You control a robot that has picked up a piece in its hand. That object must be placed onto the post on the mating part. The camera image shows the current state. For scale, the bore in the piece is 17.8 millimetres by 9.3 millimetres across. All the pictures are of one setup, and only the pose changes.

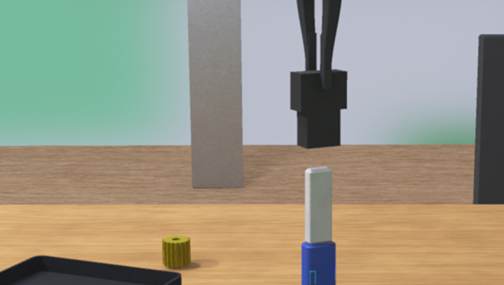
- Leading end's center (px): [318, 145]

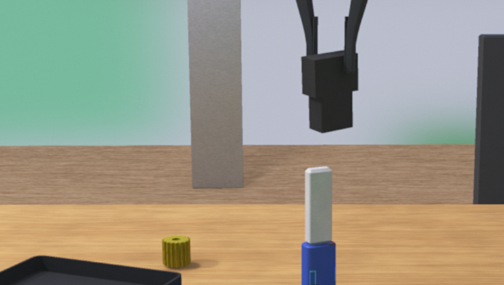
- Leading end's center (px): [331, 127]

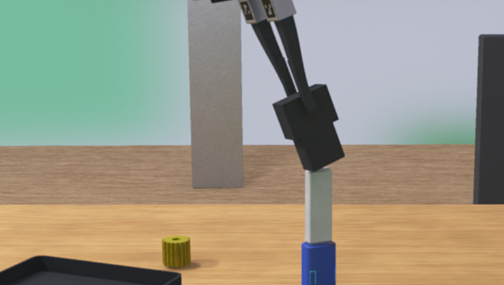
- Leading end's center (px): [324, 163]

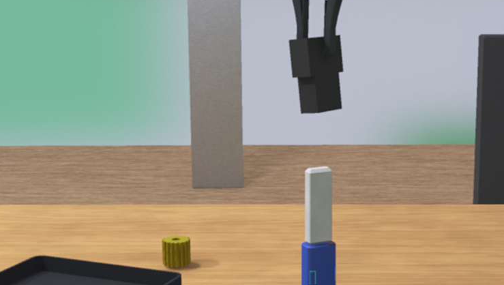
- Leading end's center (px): [321, 111]

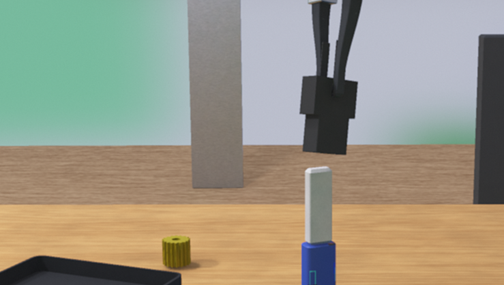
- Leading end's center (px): [324, 153]

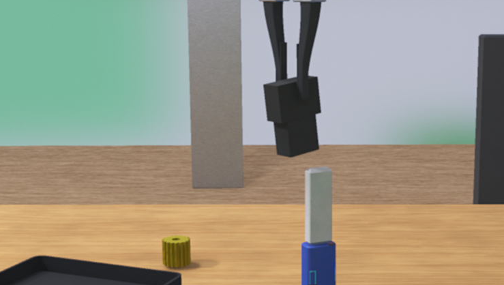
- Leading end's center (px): [298, 152]
